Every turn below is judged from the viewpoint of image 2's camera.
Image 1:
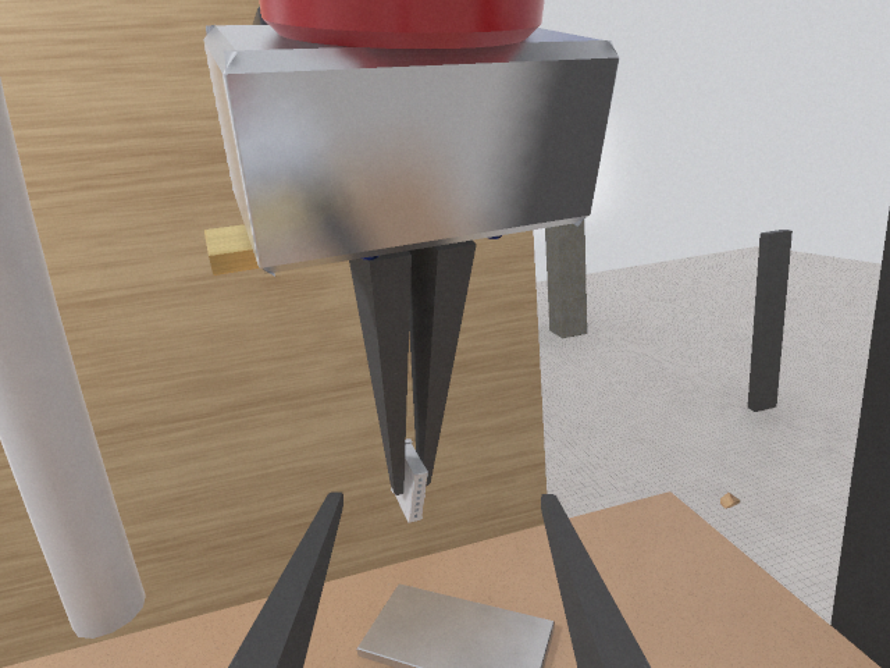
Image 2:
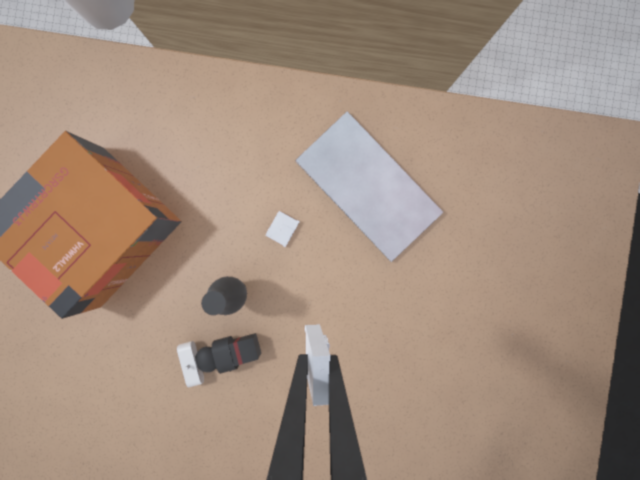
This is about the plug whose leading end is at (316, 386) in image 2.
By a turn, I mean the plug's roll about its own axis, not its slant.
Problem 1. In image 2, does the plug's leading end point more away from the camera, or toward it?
Away

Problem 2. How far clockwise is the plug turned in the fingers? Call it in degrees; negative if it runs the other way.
-8

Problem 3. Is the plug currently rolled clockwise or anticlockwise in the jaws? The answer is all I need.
Anticlockwise
